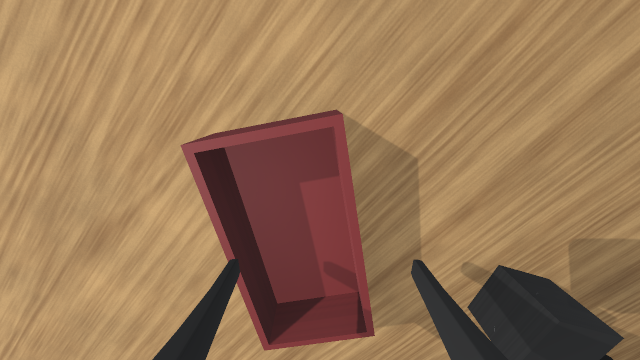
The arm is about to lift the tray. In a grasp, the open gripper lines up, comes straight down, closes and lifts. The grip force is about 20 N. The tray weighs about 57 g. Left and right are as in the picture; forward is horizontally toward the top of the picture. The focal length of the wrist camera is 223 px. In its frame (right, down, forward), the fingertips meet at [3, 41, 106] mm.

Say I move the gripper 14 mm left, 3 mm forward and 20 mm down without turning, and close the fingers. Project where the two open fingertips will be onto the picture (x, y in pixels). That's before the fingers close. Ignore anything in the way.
[225, 236] and [373, 237]

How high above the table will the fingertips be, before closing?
14 mm

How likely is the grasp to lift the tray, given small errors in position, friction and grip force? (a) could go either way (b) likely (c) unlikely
b

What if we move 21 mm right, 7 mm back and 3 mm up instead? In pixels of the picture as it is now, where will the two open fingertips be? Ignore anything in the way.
[284, 281] and [456, 281]

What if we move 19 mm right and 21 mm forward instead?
[275, 227] and [460, 228]

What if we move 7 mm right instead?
[254, 265] and [426, 266]
